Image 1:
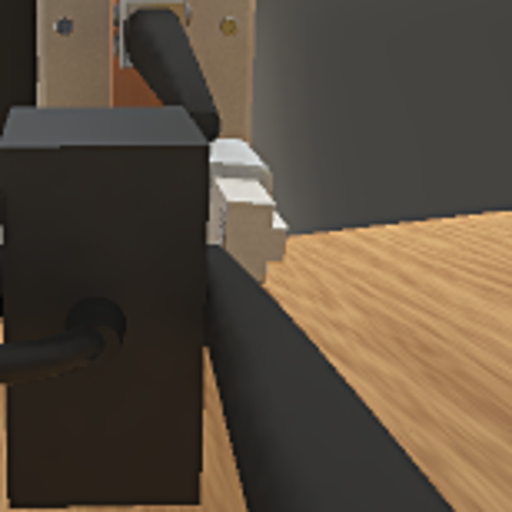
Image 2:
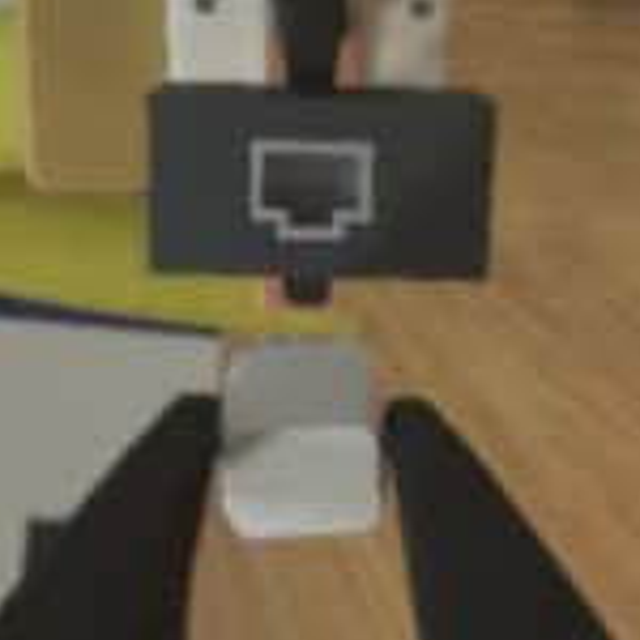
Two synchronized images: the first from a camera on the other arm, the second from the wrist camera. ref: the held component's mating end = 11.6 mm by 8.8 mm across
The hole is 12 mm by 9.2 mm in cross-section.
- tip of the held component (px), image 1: (246, 243)
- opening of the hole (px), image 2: (311, 181)
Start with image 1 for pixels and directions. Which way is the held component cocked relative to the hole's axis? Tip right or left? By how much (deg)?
0°
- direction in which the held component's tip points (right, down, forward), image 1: [0.06, 0.25, -0.97]
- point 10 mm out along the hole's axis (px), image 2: (311, 193)
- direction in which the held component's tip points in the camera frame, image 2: [-0.01, -0.25, 0.97]
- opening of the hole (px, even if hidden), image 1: (90, 253)
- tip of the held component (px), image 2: (306, 362)
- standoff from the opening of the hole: 3.5 mm
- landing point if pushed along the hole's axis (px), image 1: (251, 250)
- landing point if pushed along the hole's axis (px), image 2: (306, 354)
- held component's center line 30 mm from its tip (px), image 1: (216, 192)
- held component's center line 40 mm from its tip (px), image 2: (303, 472)
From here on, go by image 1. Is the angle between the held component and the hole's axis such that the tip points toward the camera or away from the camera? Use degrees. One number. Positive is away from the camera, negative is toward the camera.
0
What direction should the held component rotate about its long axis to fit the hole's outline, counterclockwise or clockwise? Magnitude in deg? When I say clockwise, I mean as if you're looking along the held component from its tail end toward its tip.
clockwise, 5°
